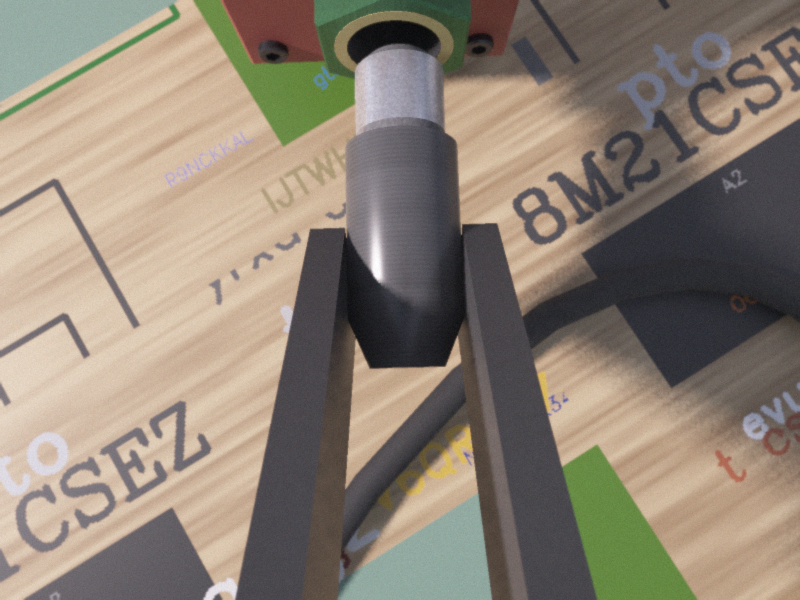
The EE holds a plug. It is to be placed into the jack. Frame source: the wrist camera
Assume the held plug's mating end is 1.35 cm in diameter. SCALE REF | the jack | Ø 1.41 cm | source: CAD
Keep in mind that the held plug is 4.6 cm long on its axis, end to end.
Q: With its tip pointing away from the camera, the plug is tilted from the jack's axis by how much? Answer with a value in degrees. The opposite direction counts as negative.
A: 0

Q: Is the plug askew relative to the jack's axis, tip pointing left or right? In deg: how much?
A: 0°

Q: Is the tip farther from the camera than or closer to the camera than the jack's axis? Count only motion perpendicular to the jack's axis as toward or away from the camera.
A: Farther

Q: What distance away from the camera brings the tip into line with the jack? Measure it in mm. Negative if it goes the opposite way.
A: -2

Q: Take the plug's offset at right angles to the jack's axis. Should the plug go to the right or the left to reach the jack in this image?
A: The left
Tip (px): (398, 61)
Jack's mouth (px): (393, 48)
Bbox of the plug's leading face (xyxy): [367, 44, 429, 77]
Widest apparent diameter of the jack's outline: 94 px
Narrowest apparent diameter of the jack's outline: 54 px
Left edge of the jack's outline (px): (347, 50)
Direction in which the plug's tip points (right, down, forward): [-0.03, -0.99, 0.11]
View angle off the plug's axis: 60°
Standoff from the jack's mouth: 1 mm
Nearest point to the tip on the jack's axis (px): (394, 56)
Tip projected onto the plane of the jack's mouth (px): (398, 54)
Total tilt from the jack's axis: 0°
